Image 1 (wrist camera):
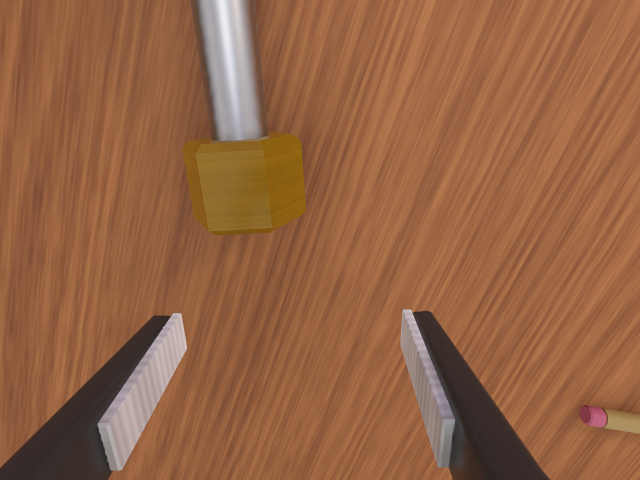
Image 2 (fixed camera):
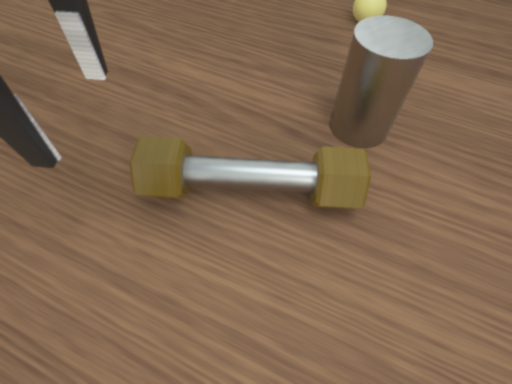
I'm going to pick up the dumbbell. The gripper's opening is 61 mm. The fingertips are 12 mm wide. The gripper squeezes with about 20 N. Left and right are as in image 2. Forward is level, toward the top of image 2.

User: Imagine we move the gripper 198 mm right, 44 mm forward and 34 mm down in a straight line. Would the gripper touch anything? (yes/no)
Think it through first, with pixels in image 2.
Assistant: Path of the gripper's tip: [75, 114] to [388, 112]
Height above the table: 98 mm to 65 mm
After 178 mm, a finger hits the solid steel cylinder at [370, 50].
Answer: yes
